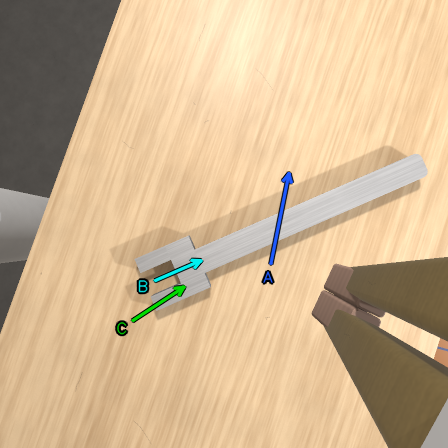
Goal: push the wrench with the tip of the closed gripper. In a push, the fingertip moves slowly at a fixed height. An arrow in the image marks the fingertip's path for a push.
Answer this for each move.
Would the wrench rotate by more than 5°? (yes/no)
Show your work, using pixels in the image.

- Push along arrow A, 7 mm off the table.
Center of mass: (271, 229)
Path: (270, 263) to (288, 173)
Looking along the push, its line passes 5 mm right of the center of mass.
Pushing on the right turns it counterclockwise.
Answer: yes
